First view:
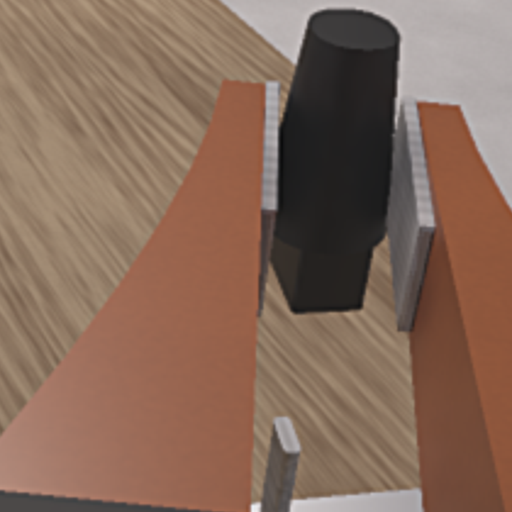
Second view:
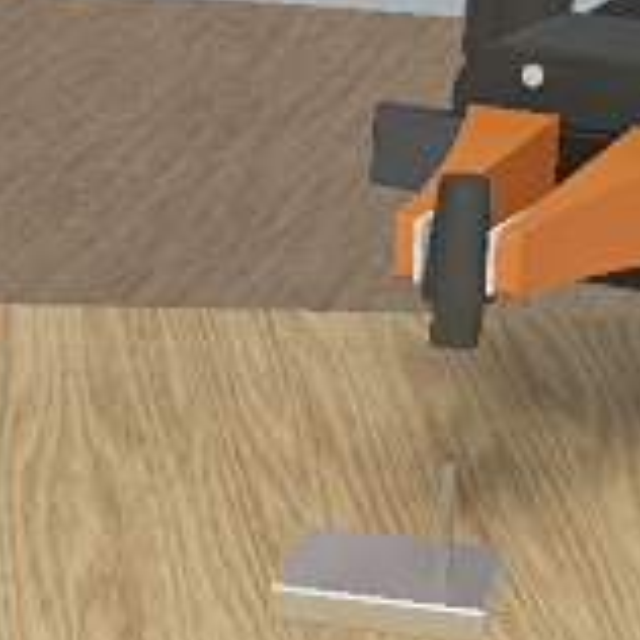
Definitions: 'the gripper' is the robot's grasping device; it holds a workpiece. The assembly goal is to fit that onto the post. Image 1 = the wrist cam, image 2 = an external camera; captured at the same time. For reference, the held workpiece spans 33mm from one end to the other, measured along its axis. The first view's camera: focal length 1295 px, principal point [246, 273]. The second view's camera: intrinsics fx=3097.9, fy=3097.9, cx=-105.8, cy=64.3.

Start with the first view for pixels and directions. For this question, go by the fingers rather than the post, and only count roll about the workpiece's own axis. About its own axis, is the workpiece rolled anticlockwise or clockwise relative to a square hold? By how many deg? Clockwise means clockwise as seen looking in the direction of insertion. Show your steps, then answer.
Across its lower end, its midline runs from [277, 282] to [347, 278]
Square in the fingers, that would run from [276, 276] to [348, 284]
So it's rolled about 15° anticlockwise
So: 15 deg anticlockwise

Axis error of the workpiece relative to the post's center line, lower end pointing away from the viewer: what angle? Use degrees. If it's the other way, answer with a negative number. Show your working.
Lower end at [312, 280]
30 mm back along its center line: [349, 55]
If it were straight, that would be at [349, 56]
The difference has a component of 0.6 px away from the viewer
At about 3.98 px/mm, that's 0.6 / 3.98 = 0.2 mm
Its top leans asin(0.2 / 30) = 0° that way
So: 0

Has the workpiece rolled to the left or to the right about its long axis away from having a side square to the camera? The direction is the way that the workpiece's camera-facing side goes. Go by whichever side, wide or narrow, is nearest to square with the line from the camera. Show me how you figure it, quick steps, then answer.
Across its lower end, its midline runs from [277, 282] to [347, 278]
Square to the camera, that would run from [276, 274] to [348, 286]
So it's rolled about 21° to the right
So: Right

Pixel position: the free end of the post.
[287, 434]

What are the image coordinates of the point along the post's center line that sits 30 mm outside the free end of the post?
[317, 247]

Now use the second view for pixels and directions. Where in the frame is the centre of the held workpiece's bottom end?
[455, 339]

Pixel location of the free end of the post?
[449, 458]

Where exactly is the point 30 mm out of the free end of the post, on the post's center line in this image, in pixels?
[457, 315]

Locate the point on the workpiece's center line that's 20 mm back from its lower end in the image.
[460, 242]

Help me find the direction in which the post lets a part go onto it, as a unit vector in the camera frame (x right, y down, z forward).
[-0.02, 0.98, 0.21]

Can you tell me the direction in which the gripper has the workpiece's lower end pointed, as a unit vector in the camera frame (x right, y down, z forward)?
[-0.01, 0.98, 0.21]

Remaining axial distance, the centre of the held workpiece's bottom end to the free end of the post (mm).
25.0 mm

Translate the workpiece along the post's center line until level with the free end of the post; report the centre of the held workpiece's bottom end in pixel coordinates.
[449, 459]

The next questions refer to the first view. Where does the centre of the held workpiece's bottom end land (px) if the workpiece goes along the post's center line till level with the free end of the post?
[287, 433]
